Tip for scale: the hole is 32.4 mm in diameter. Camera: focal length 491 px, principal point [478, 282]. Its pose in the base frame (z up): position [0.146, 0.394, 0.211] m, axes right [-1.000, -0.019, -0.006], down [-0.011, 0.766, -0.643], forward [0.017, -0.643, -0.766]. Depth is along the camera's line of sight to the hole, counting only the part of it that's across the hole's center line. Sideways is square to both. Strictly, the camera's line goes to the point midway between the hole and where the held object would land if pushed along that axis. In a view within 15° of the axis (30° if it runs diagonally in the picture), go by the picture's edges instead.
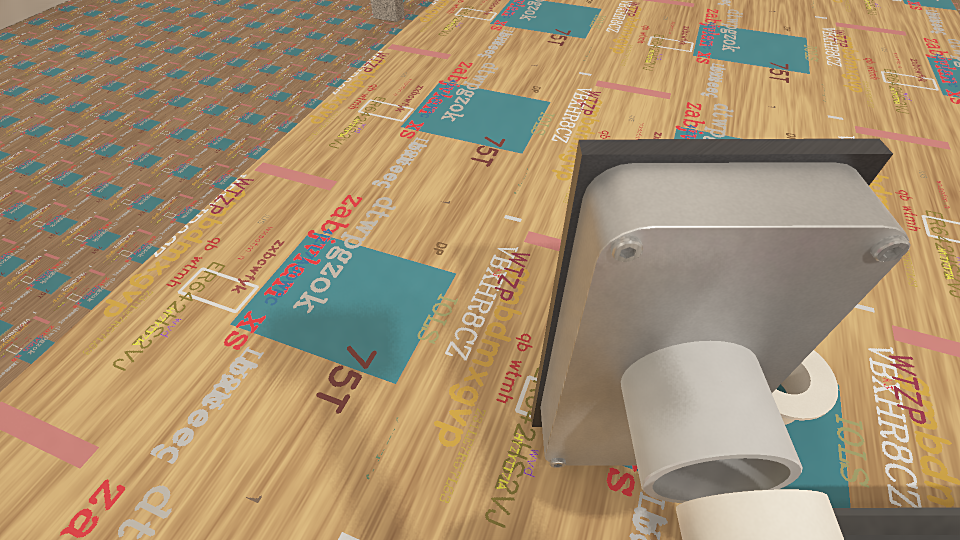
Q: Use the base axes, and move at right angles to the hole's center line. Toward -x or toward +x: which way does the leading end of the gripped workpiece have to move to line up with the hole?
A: +x

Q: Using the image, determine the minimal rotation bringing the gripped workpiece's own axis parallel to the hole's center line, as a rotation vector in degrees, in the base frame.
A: [6, 0, -1]

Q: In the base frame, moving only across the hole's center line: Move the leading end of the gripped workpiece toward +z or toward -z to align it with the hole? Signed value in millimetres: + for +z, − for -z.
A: -8.6

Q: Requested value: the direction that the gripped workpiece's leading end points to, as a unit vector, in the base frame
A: [0.03, -0.99, 0.11]

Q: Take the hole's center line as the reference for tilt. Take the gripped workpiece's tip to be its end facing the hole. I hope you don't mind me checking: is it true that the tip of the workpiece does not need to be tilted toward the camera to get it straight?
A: Yes

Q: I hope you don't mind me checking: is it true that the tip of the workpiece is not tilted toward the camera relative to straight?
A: No

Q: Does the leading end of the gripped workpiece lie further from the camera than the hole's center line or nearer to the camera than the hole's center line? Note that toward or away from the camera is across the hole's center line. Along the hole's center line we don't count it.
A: Nearer

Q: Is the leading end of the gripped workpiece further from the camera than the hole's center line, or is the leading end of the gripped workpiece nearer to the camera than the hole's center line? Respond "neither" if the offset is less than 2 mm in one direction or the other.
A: Nearer

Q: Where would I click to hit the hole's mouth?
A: [719, 481]

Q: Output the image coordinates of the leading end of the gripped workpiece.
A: [748, 503]

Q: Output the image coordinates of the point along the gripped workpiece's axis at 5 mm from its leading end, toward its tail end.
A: [755, 527]

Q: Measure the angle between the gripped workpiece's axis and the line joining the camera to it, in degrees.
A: 82

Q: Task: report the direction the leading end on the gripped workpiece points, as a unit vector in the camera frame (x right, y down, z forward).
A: [-0.01, -0.83, 0.56]

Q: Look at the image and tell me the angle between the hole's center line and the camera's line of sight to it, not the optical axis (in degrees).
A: 74

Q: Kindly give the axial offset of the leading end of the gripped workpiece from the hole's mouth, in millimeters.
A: 7.6

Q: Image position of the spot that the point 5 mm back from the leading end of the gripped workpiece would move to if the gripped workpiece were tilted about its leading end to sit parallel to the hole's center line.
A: [755, 527]

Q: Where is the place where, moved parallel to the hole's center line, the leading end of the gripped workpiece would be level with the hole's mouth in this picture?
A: [736, 469]
